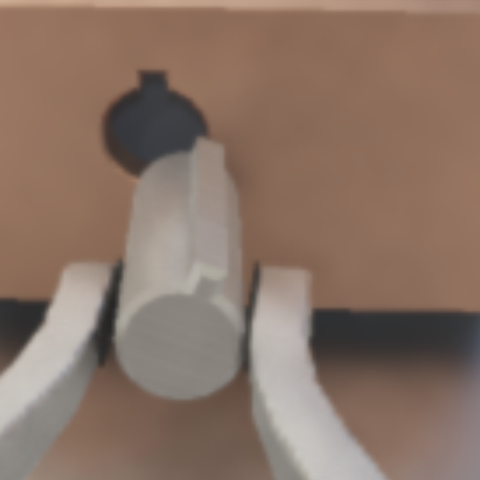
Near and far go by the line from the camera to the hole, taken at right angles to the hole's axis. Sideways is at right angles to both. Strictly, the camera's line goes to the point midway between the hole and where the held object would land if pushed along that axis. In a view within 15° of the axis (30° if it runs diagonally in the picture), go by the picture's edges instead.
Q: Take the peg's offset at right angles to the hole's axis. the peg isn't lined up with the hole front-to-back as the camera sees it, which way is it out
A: back, away from the camera
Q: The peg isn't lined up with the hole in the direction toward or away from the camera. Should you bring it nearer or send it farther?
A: Nearer
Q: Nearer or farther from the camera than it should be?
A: farther
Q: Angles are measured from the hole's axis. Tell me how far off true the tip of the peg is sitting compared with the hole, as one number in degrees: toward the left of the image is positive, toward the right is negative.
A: 4°
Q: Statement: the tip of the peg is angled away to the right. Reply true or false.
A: false
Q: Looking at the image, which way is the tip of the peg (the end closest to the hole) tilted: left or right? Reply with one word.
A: left
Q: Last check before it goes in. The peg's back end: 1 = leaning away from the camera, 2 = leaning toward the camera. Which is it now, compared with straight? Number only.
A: 2
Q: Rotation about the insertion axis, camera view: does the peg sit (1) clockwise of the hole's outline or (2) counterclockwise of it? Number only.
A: 1
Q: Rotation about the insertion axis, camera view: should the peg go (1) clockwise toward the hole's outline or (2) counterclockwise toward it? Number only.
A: 2
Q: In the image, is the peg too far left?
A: No
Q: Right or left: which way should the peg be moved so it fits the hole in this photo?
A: left
